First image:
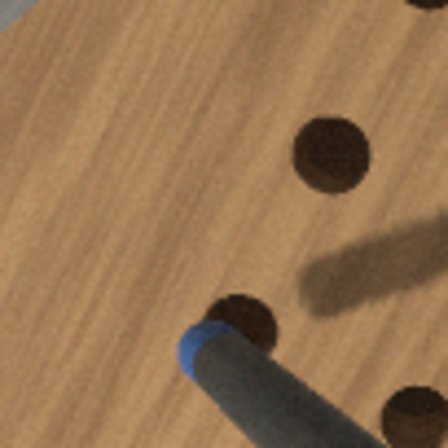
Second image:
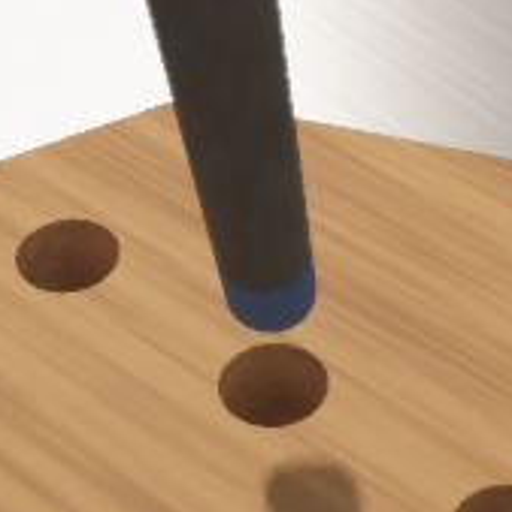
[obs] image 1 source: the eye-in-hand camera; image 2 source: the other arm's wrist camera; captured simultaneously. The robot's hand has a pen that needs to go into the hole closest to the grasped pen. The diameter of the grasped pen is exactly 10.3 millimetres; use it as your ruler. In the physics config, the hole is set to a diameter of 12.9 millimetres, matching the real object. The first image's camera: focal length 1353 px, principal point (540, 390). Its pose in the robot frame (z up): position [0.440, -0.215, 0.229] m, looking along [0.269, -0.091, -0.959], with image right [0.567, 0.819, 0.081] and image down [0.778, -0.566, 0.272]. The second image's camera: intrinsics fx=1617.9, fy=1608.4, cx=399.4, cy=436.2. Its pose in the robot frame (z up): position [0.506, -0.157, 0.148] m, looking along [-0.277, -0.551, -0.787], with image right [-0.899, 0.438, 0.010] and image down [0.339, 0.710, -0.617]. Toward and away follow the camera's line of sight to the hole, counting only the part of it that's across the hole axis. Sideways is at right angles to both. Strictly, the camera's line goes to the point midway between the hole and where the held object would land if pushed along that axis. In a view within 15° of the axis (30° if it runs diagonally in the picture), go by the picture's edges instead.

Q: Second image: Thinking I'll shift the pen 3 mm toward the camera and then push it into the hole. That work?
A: No. Swing the pen's back end 3° right and 20° away from the camera, pivoting on its leading end. Then make that move, and guide it straight in.
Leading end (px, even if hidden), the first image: (208, 350)
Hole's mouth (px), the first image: (240, 331)
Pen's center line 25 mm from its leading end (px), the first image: (244, 381)
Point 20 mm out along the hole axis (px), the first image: (223, 361)
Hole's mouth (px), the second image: (273, 384)
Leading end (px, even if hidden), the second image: (271, 294)
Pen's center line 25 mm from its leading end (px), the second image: (251, 194)
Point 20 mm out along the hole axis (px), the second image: (263, 264)
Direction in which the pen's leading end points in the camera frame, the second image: [0.00, 0.31, 0.95]
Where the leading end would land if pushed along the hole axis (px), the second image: (277, 362)
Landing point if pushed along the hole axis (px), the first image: (219, 333)

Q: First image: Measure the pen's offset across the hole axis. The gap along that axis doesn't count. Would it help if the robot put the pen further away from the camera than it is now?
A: No
